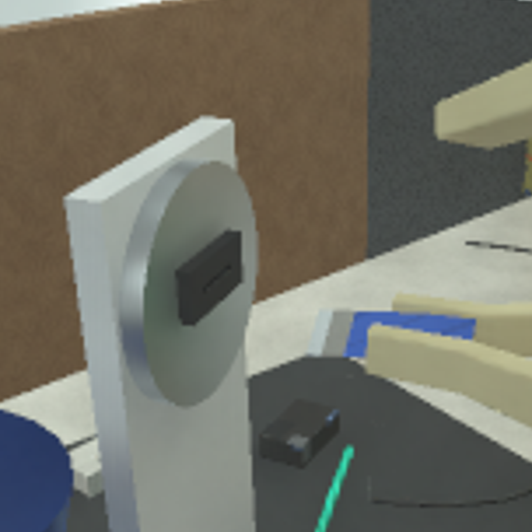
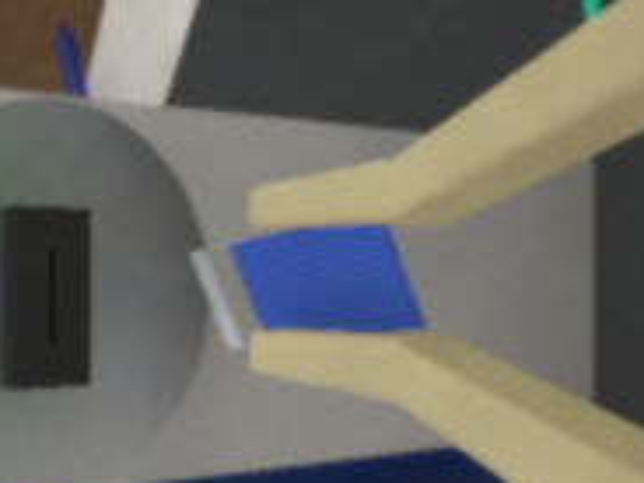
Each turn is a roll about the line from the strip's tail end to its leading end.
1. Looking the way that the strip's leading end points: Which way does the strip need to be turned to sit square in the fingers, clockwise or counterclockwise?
Clockwise
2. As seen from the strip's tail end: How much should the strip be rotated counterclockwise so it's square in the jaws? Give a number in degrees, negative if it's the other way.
-23
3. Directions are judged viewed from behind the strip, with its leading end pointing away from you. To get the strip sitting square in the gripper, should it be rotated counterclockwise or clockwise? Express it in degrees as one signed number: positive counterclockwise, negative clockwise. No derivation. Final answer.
-23
